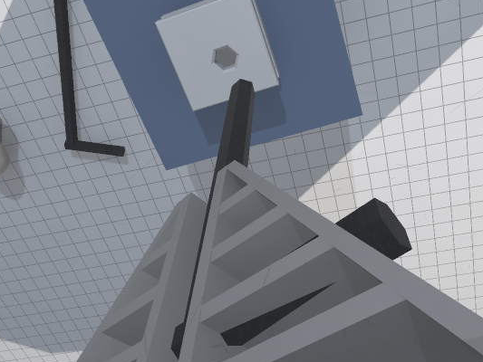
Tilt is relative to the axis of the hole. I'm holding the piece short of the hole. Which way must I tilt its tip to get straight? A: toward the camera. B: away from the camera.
B
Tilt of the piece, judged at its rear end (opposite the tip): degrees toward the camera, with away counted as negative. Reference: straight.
-3°
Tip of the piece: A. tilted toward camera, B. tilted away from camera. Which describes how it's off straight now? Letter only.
A
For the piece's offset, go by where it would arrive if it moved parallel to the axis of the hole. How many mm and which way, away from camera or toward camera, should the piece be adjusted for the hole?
1.2 mm toward the camera.
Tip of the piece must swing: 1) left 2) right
2
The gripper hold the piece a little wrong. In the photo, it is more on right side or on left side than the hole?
Right side
